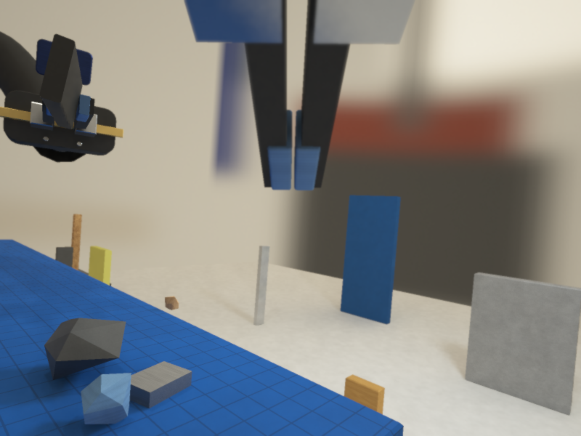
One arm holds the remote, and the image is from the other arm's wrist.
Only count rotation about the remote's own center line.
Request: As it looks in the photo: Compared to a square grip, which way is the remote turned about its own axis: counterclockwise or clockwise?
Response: Clockwise
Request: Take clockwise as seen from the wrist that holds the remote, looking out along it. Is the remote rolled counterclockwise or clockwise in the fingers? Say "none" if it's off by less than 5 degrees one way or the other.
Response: Counterclockwise
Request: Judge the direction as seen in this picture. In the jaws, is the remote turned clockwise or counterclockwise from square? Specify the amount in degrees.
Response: 8 degrees clockwise
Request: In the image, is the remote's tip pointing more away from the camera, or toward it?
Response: Toward
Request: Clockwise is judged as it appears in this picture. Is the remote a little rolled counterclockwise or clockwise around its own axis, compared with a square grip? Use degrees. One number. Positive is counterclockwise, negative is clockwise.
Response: -8
